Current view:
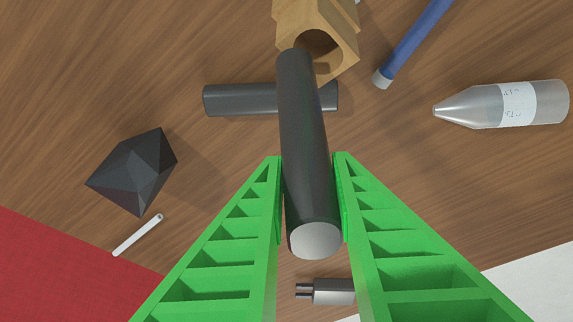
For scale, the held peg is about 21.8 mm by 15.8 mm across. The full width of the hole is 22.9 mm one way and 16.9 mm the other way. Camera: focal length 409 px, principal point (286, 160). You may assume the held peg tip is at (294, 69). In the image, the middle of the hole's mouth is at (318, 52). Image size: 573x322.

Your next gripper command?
Tilt the held peg's tail end 4.4° to the left, pivoting on its leading end. Turn it 37.3° anticlockwise, as seen from its tail end. Move the held peg 10.0 mm to the right and 5.7 mm toward the viewer. Then slide it straight in.
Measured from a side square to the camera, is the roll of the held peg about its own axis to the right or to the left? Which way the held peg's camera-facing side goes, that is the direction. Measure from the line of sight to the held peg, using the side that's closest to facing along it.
right
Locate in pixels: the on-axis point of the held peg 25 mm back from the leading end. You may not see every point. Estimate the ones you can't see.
(299, 107)
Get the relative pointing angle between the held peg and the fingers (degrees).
21.1°
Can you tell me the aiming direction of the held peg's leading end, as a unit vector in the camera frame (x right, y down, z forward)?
[-0.06, -0.73, 0.68]
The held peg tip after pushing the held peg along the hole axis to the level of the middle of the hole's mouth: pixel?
(294, 65)
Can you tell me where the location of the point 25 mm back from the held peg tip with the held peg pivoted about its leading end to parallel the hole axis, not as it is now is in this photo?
(294, 107)
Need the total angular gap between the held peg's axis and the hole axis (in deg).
4.5°
